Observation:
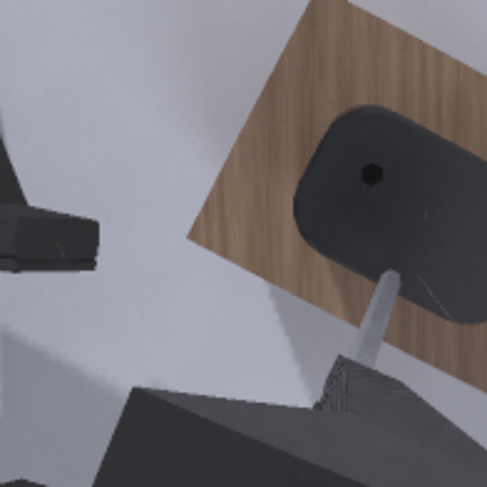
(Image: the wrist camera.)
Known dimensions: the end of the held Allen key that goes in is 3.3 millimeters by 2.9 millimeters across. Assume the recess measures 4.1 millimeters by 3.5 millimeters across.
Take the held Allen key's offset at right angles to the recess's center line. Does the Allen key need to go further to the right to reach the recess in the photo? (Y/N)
N
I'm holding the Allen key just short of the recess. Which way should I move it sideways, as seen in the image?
Left.
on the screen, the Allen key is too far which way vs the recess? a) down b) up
a
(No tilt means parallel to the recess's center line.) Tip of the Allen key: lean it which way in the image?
Left
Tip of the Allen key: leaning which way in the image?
Right
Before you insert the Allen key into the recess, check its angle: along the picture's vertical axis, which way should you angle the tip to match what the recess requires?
Down
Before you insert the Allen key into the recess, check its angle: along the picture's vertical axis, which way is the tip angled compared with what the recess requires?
Up
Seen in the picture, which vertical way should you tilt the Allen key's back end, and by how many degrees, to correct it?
Up, 3°
